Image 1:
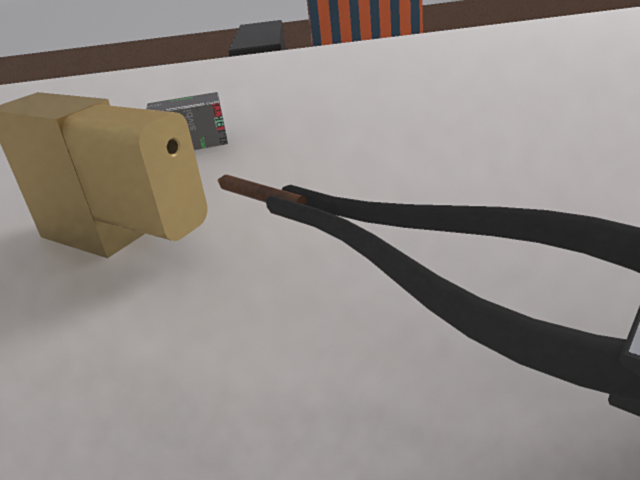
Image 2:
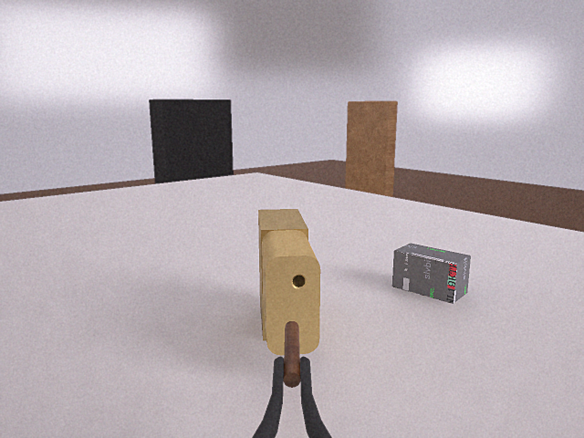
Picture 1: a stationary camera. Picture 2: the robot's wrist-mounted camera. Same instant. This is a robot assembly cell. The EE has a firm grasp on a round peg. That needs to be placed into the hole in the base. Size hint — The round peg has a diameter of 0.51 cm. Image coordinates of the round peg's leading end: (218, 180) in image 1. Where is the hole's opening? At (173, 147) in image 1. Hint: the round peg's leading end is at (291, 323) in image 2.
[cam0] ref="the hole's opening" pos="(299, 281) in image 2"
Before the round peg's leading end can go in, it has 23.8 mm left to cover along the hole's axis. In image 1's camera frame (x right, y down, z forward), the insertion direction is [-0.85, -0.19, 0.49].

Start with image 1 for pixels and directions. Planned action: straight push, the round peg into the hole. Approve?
No. Swing the round peg's back end 4.4 deg up in the image and 4.1 deg farther from the camera, pivoting on its leading end. Move the round peg 9 mm up in the image and 1 mm farther from the camera. Then slide it straight in.
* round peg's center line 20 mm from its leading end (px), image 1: (263, 193)
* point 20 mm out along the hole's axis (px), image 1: (216, 153)
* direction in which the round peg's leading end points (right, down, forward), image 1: [-0.80, -0.26, 0.54]
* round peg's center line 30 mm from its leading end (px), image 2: (291, 370)
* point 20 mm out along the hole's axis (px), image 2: (305, 301)
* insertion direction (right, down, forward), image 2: [-0.10, -0.24, 0.97]
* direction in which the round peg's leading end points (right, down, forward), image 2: [0.00, -0.27, 0.96]
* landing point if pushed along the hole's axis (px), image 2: (286, 297)
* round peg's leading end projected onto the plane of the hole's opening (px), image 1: (167, 170)
